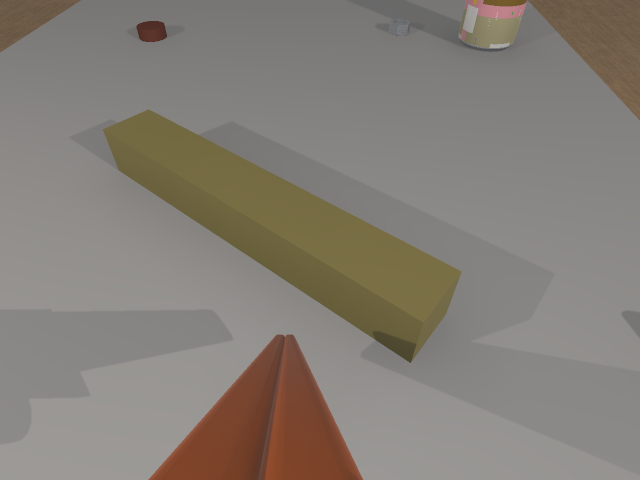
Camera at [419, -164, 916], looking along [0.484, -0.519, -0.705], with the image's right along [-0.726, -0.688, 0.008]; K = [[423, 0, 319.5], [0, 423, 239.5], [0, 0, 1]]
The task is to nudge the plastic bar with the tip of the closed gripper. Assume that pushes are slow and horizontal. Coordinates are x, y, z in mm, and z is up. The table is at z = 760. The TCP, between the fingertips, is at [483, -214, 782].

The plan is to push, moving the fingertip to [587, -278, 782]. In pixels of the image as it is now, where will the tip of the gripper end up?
[240, 159]

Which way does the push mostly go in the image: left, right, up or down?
up

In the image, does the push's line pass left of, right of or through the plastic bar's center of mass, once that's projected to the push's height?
Through it

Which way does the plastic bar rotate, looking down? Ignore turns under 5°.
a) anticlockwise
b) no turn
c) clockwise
b
